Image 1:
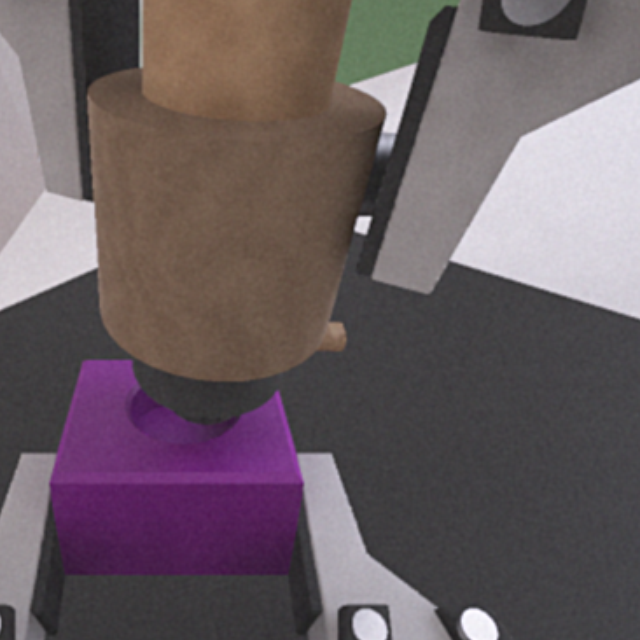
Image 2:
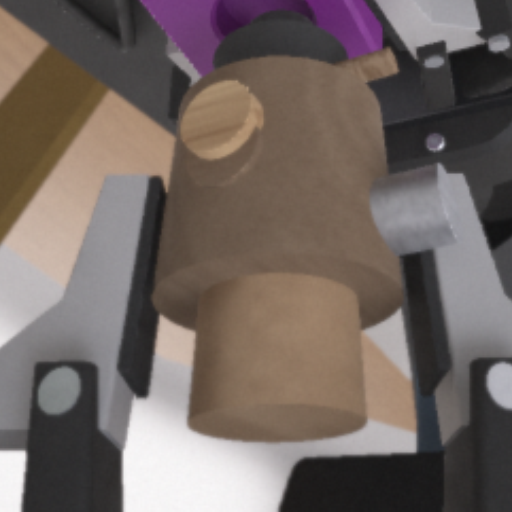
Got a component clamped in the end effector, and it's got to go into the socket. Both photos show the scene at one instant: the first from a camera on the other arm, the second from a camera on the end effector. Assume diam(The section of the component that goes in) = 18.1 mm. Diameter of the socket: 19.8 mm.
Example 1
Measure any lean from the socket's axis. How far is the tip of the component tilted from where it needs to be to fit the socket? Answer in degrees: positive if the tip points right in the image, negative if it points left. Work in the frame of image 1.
-3°
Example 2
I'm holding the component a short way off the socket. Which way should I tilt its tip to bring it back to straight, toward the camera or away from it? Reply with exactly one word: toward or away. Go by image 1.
toward
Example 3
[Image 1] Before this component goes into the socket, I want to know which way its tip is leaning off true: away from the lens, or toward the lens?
Away from the lens
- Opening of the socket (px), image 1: [183, 402]
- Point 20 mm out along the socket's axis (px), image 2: [249, 100]
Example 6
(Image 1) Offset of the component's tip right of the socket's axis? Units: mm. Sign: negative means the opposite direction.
3.6
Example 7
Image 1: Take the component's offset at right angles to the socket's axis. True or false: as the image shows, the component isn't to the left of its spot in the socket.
True
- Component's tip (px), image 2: [281, 33]
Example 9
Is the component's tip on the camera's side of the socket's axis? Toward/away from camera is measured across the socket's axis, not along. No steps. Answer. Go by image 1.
Yes
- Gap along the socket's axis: 2.5 mm
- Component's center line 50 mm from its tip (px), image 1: [234, 97]
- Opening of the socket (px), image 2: [263, 24]
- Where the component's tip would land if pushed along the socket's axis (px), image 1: [203, 407]
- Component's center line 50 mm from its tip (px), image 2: [278, 300]
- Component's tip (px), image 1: [203, 396]
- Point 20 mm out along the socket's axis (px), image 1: [184, 305]
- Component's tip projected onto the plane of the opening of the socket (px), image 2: [282, 24]
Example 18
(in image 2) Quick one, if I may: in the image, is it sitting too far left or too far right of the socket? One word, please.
right
